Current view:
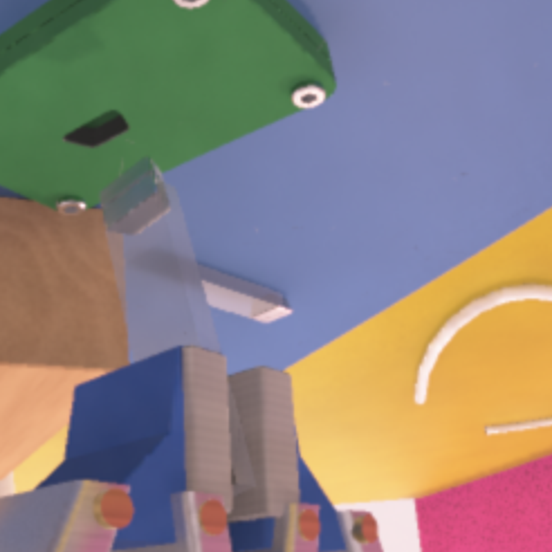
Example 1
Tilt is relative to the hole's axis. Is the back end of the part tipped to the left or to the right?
right
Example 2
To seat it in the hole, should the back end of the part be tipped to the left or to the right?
left
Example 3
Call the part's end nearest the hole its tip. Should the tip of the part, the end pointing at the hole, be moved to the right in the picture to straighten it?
Yes
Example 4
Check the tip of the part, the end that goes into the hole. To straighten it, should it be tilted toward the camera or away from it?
Toward the camera
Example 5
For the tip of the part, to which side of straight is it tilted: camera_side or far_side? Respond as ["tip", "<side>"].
["tip", "far_side"]
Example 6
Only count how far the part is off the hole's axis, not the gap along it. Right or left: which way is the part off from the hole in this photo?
It's off to the right.
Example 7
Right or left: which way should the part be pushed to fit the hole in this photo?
It should be pushed to the left.
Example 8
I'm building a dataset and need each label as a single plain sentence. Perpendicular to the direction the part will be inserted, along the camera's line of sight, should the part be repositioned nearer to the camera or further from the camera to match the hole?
It should be repositioned further from the camera.
